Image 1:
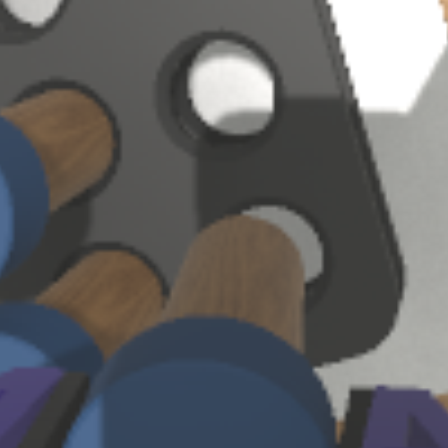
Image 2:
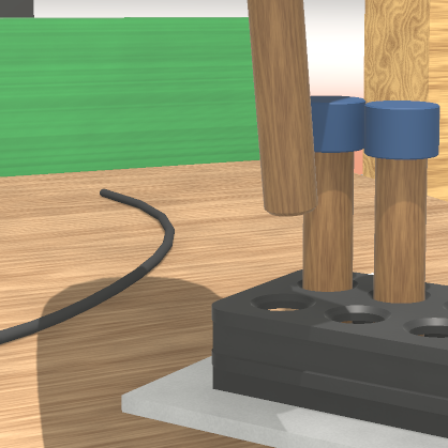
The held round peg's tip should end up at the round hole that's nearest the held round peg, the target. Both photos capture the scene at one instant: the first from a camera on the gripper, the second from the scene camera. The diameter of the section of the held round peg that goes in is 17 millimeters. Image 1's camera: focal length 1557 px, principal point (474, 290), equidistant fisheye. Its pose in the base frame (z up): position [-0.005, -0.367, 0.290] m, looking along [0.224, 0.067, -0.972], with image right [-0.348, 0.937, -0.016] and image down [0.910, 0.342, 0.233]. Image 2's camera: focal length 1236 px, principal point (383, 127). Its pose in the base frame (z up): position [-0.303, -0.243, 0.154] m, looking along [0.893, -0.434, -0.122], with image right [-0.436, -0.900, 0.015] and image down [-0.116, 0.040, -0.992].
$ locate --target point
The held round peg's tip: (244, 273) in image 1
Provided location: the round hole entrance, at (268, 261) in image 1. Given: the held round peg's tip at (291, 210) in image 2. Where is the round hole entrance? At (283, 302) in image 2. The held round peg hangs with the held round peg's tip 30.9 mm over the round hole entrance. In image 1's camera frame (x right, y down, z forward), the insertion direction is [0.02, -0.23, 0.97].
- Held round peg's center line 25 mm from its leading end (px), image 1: (234, 316)
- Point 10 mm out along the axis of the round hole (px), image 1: (258, 275)
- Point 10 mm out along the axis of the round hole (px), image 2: (283, 271)
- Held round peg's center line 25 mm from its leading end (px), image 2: (285, 132)
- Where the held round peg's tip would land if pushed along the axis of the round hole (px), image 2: (290, 305)
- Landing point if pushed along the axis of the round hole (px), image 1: (274, 230)

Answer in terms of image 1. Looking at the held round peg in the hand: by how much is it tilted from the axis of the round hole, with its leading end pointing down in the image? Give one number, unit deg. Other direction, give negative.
1

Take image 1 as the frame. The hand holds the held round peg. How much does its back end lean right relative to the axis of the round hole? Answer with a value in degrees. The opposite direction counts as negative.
7

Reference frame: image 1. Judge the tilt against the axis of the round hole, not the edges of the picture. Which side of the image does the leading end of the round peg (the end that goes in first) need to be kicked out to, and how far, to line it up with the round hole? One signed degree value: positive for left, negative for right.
-7°

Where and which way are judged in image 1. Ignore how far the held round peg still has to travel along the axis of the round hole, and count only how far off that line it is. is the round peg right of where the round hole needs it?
yes

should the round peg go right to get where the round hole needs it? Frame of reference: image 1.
no

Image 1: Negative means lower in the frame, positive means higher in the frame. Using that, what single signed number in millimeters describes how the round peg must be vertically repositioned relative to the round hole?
-5.1 mm

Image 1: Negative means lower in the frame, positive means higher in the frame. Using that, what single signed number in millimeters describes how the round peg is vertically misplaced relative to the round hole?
+5.1 mm
